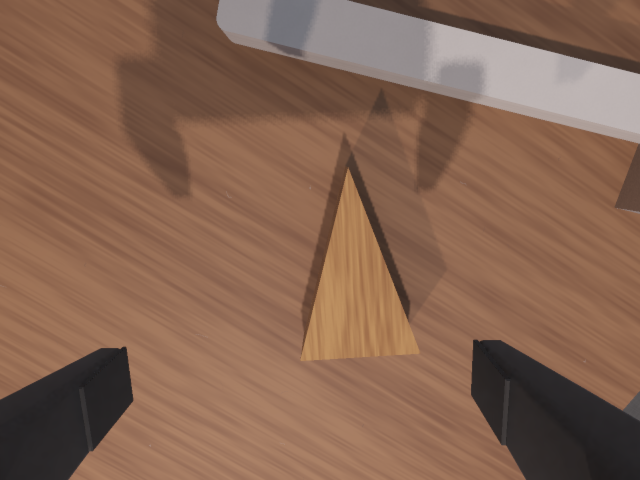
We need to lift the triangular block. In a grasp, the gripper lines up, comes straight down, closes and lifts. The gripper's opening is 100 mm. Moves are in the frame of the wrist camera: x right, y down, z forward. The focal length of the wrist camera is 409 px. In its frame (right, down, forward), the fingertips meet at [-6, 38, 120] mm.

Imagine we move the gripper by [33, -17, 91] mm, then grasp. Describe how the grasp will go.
It's held firmly, and lifts cleanly.
